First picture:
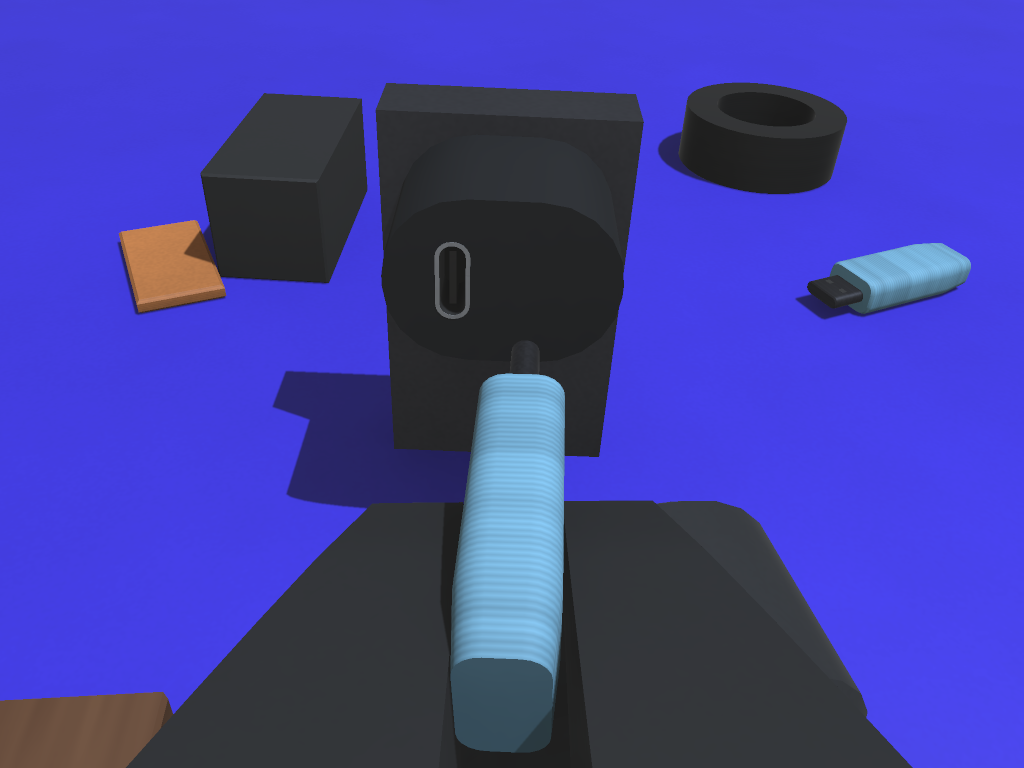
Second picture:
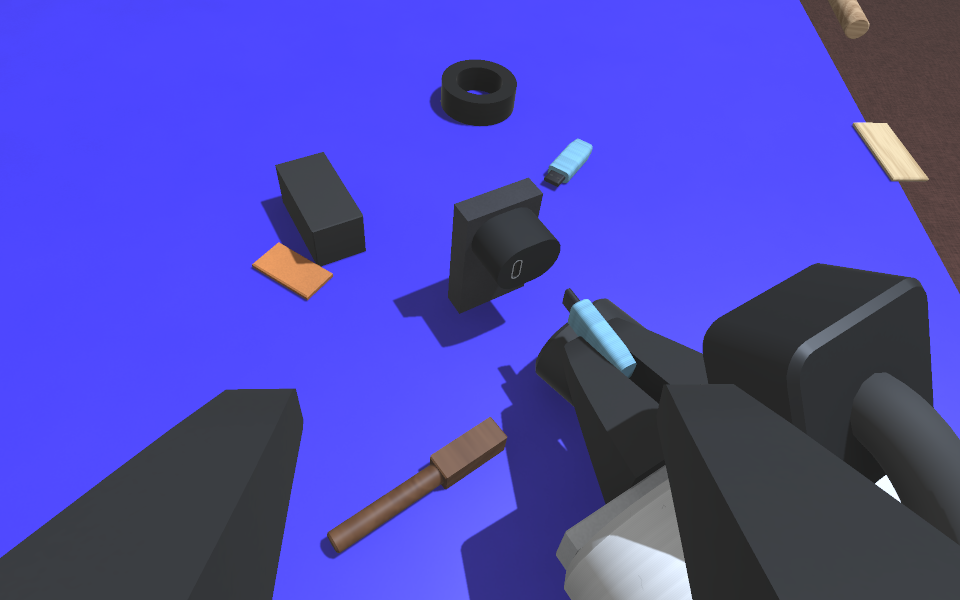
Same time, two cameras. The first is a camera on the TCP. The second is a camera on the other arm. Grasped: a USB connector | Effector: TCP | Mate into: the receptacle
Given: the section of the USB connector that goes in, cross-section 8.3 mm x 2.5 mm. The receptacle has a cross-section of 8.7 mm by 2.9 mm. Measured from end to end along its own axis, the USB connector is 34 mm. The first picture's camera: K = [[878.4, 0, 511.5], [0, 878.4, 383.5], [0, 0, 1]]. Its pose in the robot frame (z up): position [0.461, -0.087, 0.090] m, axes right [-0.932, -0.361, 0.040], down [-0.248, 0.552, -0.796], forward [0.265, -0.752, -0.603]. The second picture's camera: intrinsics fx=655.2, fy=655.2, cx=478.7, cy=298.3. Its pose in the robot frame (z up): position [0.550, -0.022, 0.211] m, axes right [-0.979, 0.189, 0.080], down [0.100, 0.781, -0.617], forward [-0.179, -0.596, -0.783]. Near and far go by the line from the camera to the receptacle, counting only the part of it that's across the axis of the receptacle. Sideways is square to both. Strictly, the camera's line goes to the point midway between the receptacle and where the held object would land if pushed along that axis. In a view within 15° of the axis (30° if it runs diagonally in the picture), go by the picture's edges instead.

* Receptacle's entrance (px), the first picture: (452, 281)
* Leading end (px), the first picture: (525, 376)
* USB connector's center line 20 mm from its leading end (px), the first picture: (514, 537)
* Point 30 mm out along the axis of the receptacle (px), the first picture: (426, 468)
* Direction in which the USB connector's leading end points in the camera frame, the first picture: [0.05, -0.60, 0.80]
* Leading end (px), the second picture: (566, 295)
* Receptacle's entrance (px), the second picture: (516, 269)
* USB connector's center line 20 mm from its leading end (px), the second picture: (600, 339)
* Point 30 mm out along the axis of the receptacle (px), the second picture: (566, 331)
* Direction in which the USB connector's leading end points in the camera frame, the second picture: [-0.48, -0.71, 0.51]
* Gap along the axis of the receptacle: 18.1 mm
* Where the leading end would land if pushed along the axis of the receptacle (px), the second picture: (536, 259)
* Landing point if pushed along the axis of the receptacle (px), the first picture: (526, 276)
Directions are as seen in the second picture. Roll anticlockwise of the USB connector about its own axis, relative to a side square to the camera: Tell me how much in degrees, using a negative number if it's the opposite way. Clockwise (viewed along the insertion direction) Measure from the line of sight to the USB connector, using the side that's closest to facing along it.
-29
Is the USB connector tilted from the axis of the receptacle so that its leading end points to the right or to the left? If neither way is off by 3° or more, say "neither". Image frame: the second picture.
neither
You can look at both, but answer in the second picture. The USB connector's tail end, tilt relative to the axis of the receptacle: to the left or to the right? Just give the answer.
Left
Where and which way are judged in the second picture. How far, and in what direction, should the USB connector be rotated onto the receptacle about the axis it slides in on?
3 degrees clockwise
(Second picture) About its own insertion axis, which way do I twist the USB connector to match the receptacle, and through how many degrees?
Clockwise, through 3 degrees.
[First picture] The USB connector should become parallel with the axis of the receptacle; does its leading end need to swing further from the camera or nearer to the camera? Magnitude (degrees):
0°
